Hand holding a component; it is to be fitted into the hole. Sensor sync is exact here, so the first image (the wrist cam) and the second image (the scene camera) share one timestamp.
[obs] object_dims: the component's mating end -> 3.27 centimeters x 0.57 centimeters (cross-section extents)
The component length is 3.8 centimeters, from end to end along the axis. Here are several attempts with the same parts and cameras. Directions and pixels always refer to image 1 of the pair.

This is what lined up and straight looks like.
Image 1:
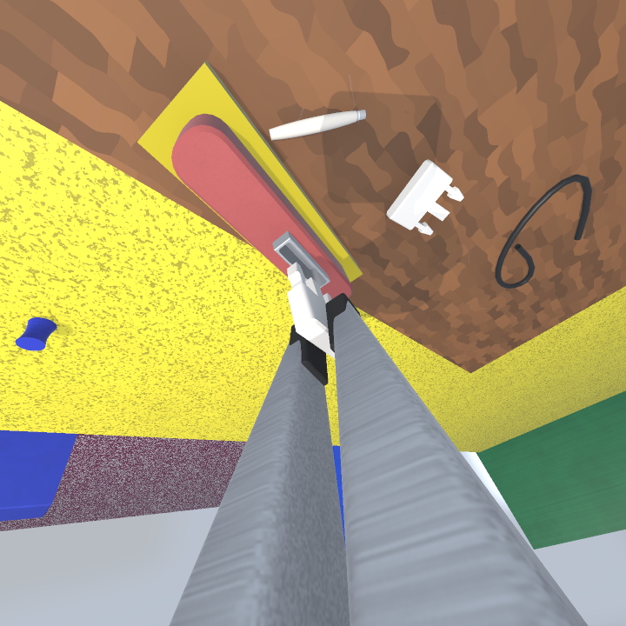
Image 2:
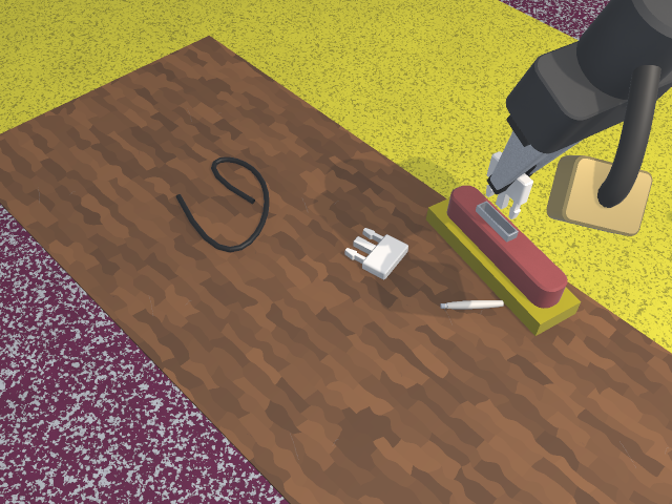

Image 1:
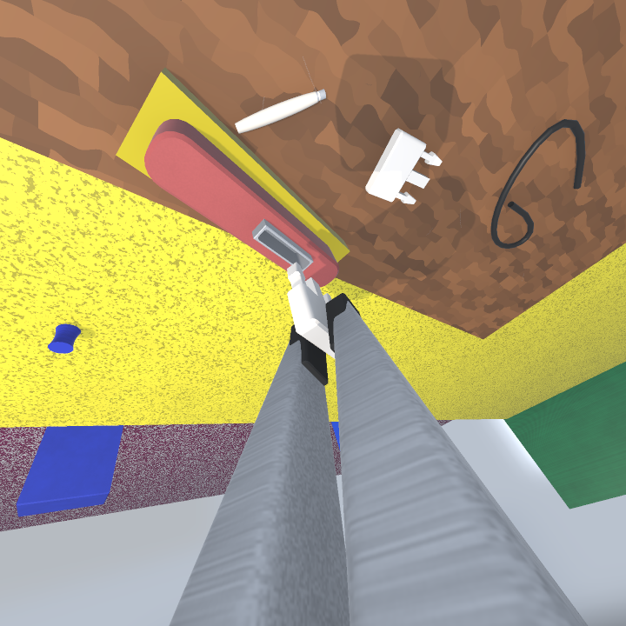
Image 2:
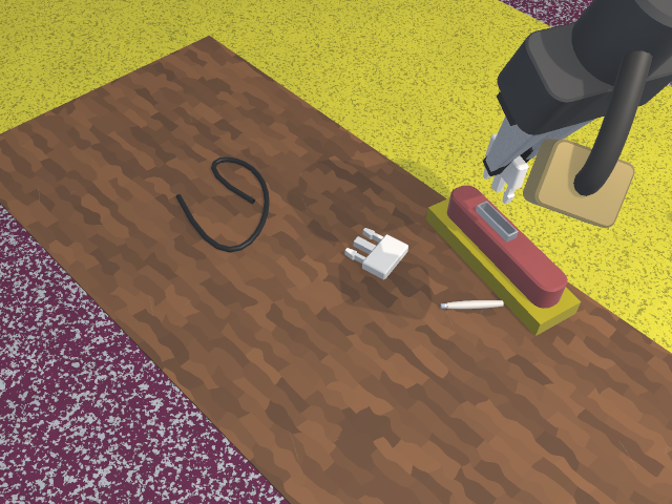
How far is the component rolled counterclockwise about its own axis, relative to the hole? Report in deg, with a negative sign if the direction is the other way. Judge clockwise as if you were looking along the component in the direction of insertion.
-7

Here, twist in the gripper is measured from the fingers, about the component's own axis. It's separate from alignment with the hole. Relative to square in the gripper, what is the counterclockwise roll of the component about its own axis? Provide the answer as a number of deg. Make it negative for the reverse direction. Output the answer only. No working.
0

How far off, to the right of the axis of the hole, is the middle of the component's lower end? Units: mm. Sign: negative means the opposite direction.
6

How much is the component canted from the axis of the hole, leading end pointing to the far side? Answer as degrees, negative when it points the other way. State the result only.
2

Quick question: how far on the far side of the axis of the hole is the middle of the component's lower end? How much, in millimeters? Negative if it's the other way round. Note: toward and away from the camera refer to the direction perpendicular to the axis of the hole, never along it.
2

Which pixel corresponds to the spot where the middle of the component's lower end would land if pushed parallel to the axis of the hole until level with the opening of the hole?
(297, 249)

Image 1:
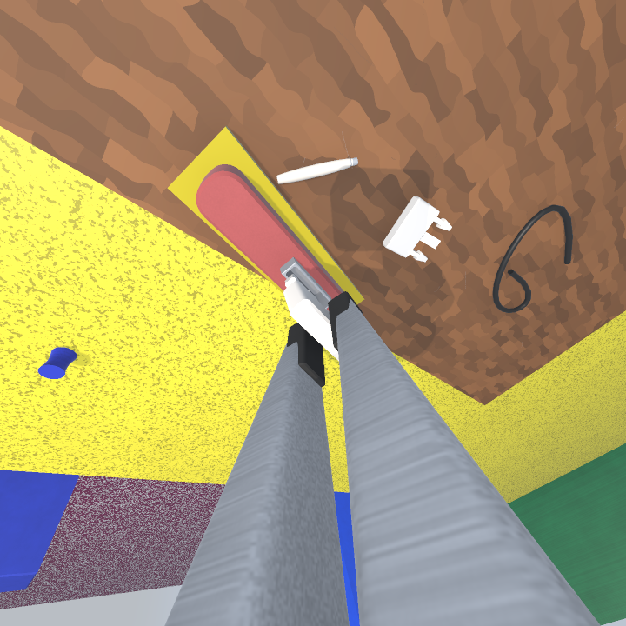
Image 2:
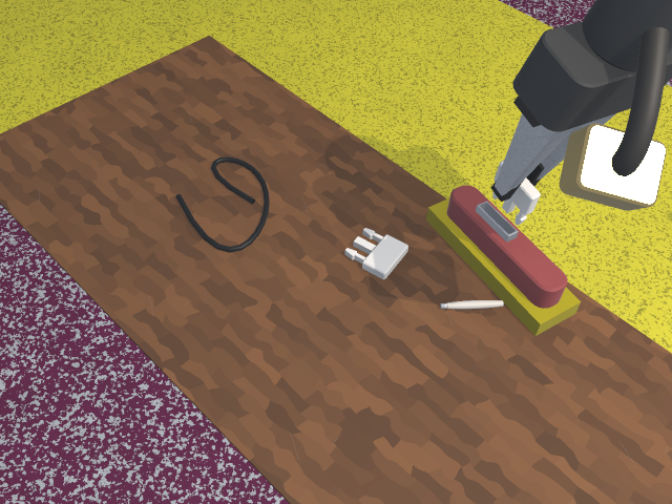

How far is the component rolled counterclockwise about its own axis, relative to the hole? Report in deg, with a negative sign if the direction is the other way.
0

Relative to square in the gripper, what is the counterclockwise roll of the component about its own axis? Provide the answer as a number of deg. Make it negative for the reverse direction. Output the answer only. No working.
2

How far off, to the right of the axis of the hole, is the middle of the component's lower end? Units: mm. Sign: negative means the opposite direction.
-2

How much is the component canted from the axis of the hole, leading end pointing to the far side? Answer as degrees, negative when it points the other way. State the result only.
9

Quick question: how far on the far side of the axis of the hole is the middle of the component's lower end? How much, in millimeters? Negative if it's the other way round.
-6

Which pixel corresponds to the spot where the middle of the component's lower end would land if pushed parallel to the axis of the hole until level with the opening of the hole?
(302, 282)

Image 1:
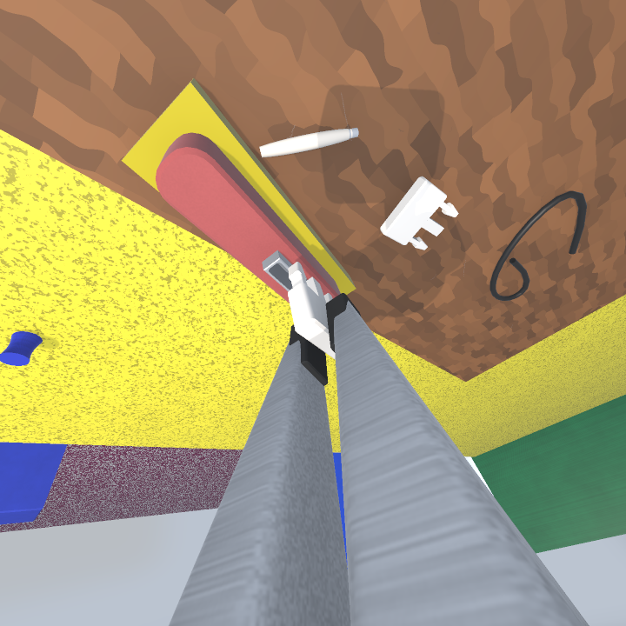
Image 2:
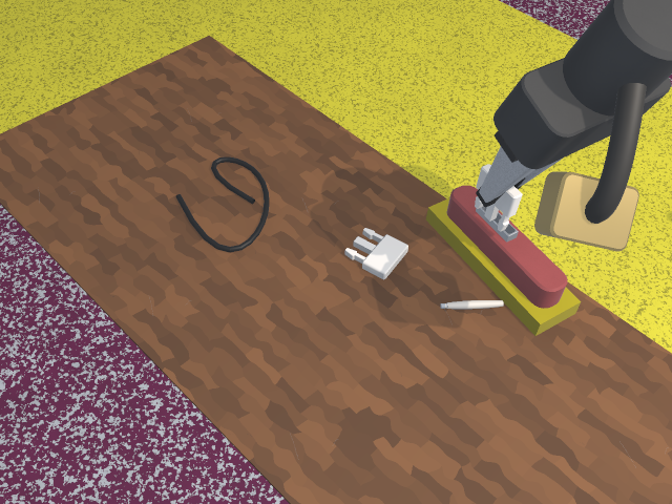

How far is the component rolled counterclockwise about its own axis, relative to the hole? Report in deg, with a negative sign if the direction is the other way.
1

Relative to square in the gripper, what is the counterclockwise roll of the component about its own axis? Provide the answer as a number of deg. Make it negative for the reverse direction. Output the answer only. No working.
0

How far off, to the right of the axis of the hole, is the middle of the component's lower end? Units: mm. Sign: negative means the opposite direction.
8

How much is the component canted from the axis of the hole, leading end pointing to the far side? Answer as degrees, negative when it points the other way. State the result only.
0

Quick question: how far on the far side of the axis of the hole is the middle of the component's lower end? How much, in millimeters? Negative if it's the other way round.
-3

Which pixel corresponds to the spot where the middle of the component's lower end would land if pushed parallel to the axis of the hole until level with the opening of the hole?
(309, 276)

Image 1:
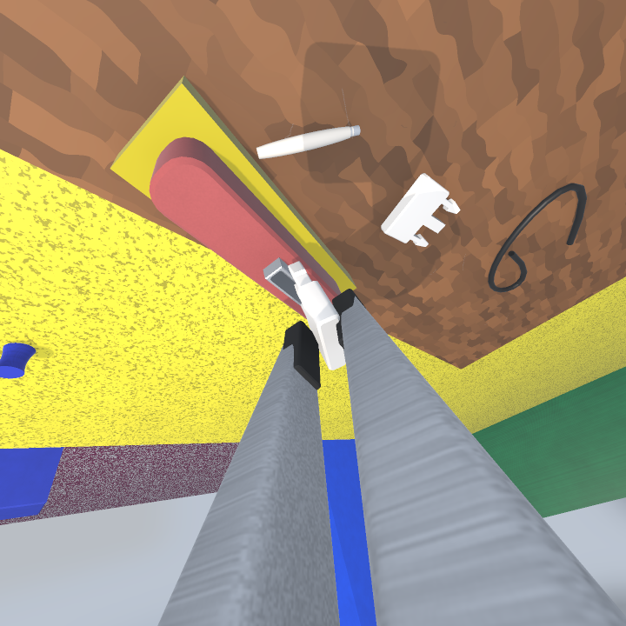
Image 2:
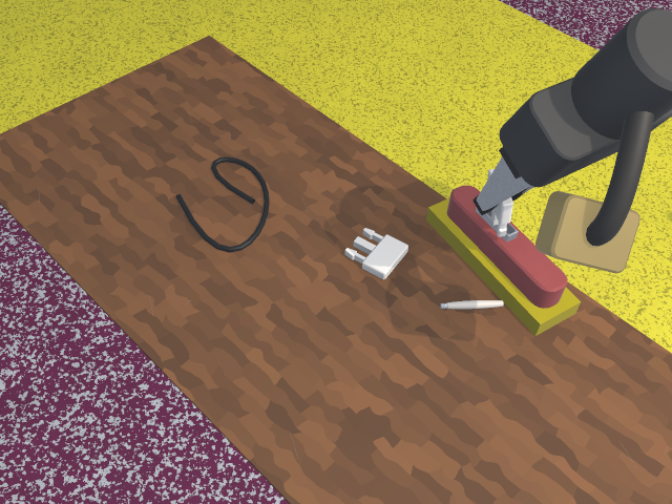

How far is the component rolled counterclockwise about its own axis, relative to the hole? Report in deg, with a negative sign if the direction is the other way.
-24

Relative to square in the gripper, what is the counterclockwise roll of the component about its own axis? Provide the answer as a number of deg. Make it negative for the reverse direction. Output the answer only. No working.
-24

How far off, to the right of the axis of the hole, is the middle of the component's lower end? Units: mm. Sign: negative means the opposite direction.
2

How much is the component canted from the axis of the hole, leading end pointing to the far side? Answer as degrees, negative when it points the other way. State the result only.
1

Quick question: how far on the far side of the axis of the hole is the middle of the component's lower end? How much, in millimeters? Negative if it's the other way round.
-4

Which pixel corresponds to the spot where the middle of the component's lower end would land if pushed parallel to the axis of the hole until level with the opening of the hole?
(300, 285)

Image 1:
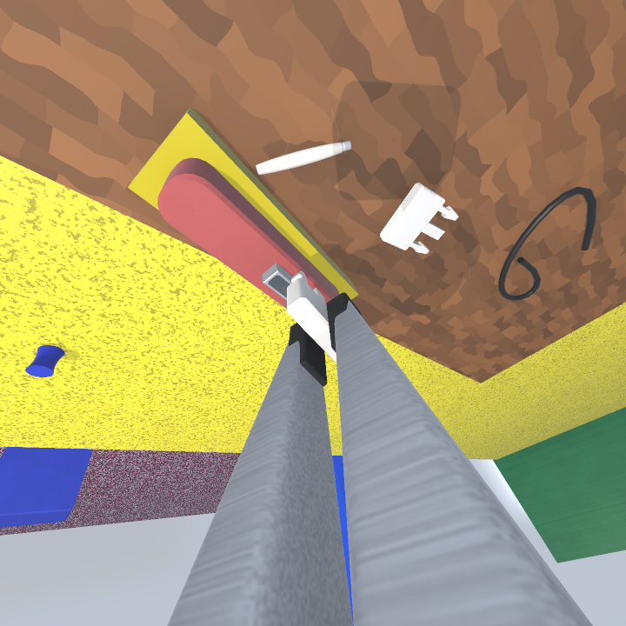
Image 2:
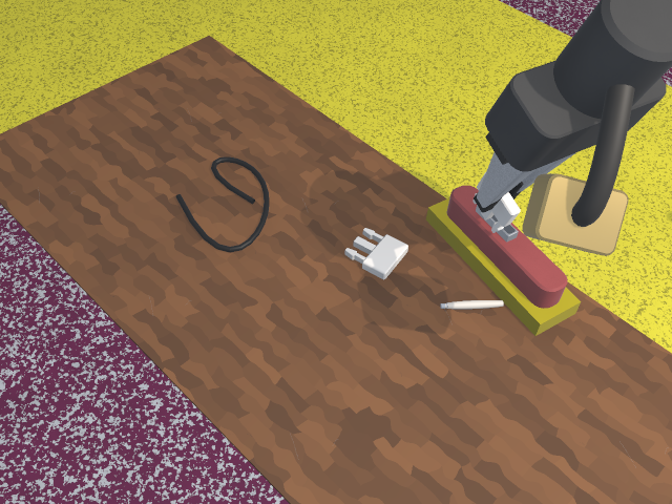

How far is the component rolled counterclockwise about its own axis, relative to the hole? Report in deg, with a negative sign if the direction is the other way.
-2

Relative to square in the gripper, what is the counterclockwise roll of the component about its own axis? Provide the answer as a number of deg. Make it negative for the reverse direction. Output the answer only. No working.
1

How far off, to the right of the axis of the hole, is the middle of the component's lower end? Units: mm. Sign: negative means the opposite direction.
10

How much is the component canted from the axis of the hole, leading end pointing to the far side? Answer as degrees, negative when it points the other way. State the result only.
18

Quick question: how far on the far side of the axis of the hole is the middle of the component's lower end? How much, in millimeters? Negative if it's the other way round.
-2

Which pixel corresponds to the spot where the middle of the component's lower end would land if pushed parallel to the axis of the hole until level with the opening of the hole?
(313, 288)
